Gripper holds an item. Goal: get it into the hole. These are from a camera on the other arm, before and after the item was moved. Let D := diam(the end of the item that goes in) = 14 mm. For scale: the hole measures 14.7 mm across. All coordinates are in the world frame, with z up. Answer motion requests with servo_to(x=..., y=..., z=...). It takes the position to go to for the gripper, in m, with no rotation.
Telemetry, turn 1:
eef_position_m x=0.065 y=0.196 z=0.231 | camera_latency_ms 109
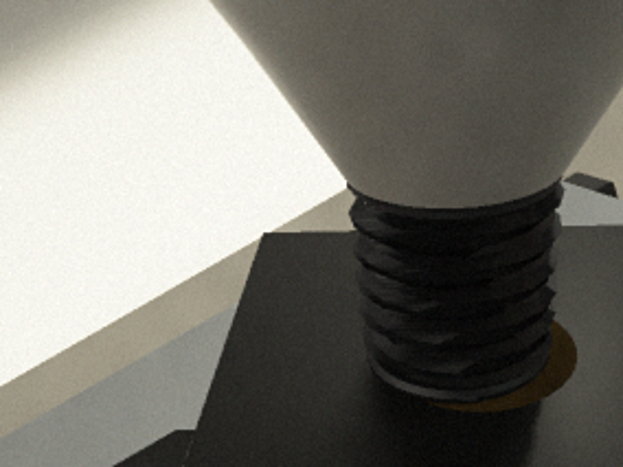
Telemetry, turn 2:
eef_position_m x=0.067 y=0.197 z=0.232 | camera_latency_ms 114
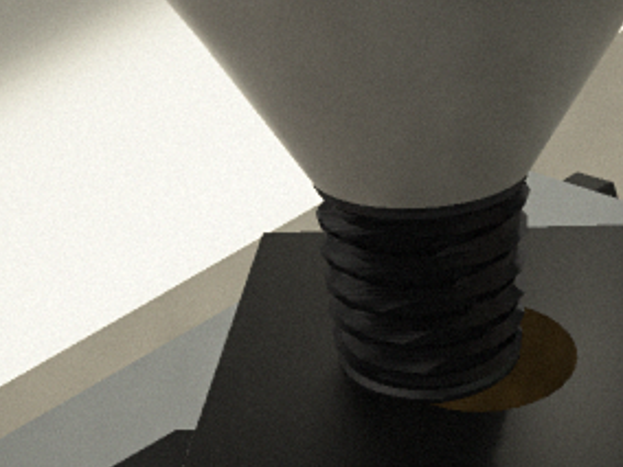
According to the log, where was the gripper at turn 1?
x=0.065 y=0.196 z=0.231
